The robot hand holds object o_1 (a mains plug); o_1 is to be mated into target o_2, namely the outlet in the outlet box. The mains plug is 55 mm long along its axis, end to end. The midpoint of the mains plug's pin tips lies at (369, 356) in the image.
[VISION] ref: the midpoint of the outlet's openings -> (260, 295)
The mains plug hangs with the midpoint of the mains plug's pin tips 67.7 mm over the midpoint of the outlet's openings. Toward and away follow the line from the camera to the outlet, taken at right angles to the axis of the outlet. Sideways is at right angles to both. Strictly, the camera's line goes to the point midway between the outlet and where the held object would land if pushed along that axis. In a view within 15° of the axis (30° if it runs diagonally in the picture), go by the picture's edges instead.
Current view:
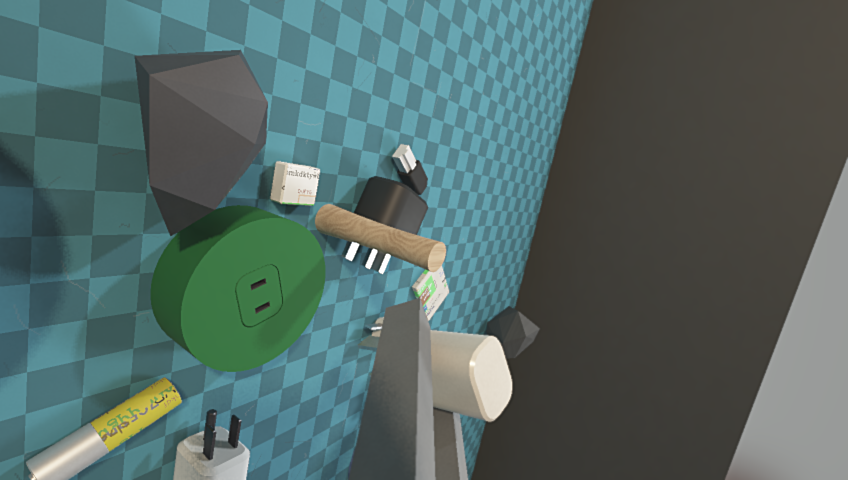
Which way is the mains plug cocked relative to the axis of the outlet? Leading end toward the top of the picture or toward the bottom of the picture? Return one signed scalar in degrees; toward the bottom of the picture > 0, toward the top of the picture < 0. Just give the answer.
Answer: 12
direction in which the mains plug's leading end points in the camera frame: [-0.74, 0.07, 0.67]
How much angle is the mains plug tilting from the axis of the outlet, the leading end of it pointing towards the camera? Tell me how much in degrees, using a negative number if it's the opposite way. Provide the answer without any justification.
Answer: -18
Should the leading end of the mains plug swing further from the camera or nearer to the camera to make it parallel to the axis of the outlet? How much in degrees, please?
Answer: nearer, 18 degrees
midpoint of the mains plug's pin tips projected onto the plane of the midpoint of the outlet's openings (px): (260, 295)
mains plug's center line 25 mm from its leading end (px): (417, 365)
